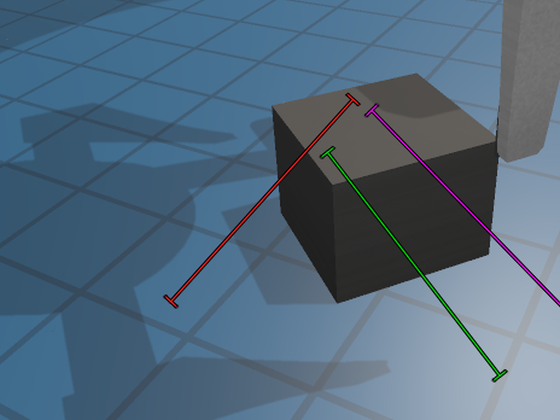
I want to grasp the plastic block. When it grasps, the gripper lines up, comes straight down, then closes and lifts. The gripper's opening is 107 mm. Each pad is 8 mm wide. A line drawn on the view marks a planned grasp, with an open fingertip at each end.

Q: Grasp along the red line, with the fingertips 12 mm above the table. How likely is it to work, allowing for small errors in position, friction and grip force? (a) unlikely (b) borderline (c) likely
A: a
